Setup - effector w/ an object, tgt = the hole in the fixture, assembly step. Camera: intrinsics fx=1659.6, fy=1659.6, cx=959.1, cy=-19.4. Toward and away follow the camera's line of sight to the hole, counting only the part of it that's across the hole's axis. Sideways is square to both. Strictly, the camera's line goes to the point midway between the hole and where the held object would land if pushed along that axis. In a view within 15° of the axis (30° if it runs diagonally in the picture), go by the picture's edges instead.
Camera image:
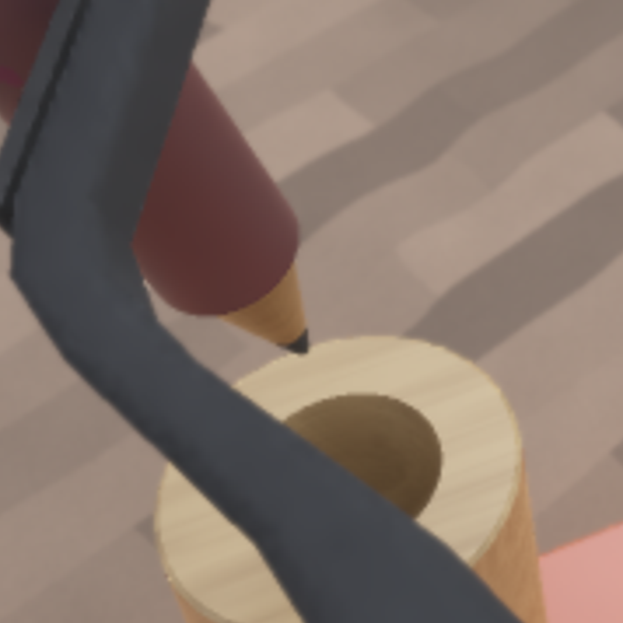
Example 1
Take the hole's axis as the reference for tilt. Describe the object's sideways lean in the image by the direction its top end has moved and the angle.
Left, 10°
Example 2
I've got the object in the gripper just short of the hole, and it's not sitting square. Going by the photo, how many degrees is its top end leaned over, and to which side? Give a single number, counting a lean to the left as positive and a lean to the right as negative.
10°
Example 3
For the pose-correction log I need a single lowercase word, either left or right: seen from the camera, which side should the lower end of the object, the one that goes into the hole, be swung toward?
left
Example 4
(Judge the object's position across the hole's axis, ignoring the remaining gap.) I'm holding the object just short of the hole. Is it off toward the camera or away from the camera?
It's off away from the camera.
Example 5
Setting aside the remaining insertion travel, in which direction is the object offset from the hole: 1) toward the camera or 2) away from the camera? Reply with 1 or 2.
2
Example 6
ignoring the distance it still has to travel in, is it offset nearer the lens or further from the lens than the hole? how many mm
further from the lens, 2.3 mm
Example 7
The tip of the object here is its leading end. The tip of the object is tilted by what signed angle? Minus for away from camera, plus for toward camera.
-10°
